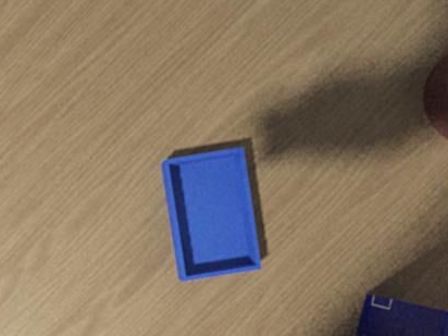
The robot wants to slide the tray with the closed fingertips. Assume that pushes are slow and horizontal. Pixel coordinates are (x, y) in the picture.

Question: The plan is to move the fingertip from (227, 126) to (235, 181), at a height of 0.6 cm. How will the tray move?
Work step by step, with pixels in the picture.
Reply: In the picture, it goes mostly down.
The center of mass is at (208, 215).
The push's line passes right of the center of mass.
Pushing down, right of the center of mass, turns it clockwise.
Answer: It slides, and turns clockwise by about 20° (seen from above).
